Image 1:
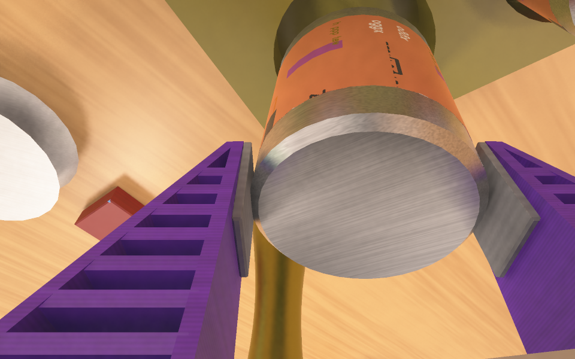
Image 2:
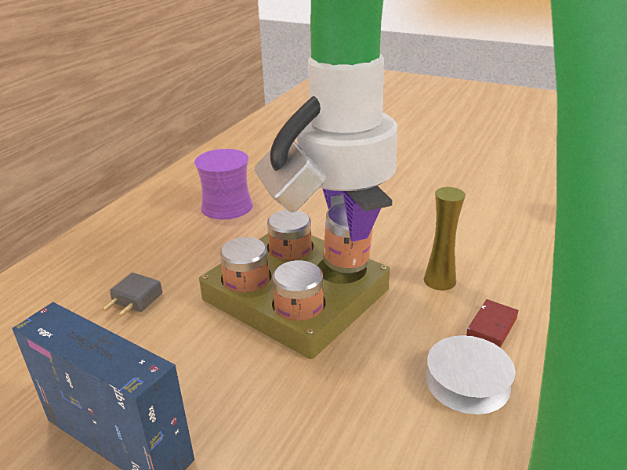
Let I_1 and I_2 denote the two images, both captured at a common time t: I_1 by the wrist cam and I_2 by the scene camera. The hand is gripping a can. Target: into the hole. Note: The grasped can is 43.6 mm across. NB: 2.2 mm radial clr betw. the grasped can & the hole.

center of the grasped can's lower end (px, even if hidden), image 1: (353, 83)
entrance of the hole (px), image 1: (352, 56)
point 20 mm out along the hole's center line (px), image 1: (361, 86)
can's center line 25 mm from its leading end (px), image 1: (357, 133)
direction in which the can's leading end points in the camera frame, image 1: [0.10, -0.67, 0.73]
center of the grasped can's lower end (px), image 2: (346, 260)
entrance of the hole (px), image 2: (341, 268)
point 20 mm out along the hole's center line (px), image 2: (341, 251)
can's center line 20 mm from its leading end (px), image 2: (347, 243)
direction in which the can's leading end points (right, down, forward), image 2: [-0.04, 0.81, 0.58]
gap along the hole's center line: 9 mm
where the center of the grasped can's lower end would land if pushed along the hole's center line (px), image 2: (345, 267)
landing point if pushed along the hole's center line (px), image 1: (350, 70)
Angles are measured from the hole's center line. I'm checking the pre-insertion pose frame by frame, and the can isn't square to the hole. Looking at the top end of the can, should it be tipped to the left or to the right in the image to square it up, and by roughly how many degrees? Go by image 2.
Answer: To the left, about 3.5°
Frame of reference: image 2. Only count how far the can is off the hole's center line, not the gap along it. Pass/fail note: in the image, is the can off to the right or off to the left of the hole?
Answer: Off to the right
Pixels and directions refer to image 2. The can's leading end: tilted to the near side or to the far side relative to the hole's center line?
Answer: far side
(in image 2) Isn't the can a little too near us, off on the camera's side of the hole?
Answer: No
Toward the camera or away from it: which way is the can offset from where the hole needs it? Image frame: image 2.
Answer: Away
